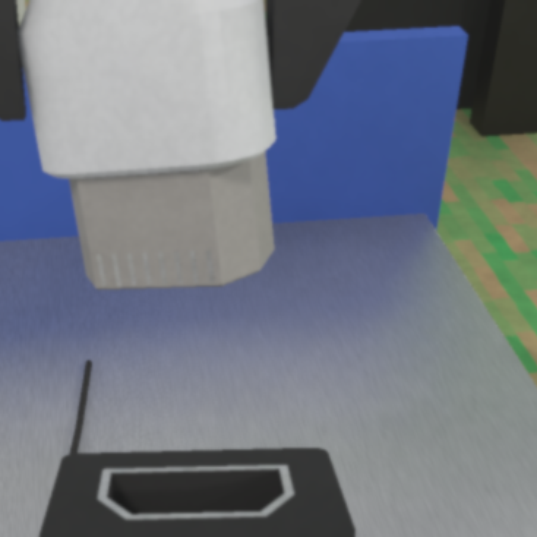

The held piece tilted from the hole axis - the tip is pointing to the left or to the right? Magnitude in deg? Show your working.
Tip at (174, 271)
20 mm back along its center line: (147, 81)
If it were straight, that would be at (168, 77)
The difference has a component of 20.7 px to the left
At about 9.85 px/mm, that's 20.7 / 9.85 = 2.1 mm
Its rear end leans asin(2.1 / 20) = 6° that way, so its tip points to the right
So: Right, 6°

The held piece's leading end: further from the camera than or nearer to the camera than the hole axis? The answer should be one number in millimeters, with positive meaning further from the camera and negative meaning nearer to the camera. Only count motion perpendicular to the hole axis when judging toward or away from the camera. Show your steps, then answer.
Tip at (174, 271), hole at (195, 491)
Gap along the axis ≈ 25.3 mm
Pushed straight in, it lands at (180, 481)
Its miss has a component of 9.8 px further from the camera
Scale that way ≈ 3.53 px/mm
Offset = 9.8 / 3.53 = 2.8 mm
So: 2.8

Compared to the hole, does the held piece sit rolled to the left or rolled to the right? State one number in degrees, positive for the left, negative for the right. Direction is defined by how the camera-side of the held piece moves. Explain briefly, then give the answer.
Across its tip, its midline runs from (90, 274) to (263, 268)
Matched to the hole, that would run from (84, 283) to (265, 259)
So it's rolled about 17° to the left
So: 17

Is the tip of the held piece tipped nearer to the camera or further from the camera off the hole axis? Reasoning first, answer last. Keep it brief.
If it were straight, the held piece would be seen about 78° from end-on
It's seen about 73° from end-on
Its rear end leans 78 - 73 = 5° nearer to the camera, so its tip points further from the camera
So: Further
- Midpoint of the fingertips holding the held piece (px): (148, 112)
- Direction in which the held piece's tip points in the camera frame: [0.13, 0.89, 0.44]
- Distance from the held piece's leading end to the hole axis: 3.3 mm
